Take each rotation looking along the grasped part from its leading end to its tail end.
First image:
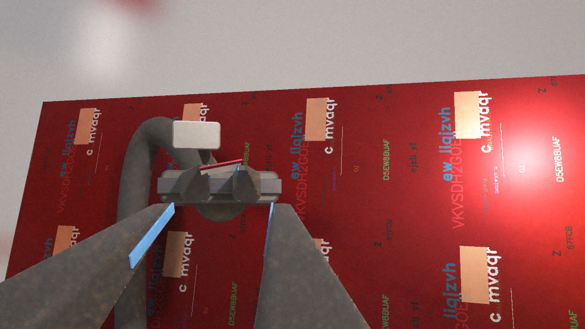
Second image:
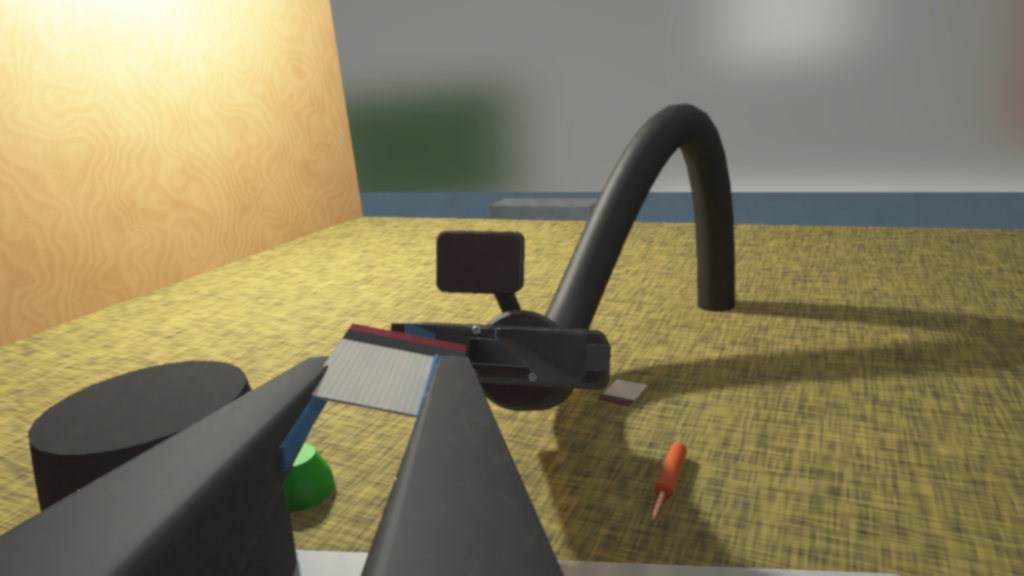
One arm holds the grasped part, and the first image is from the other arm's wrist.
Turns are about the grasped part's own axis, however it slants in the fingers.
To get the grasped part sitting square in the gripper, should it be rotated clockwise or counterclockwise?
clockwise
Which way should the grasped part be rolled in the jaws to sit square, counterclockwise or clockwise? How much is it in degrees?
clockwise, 12 degrees
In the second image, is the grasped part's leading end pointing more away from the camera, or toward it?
away
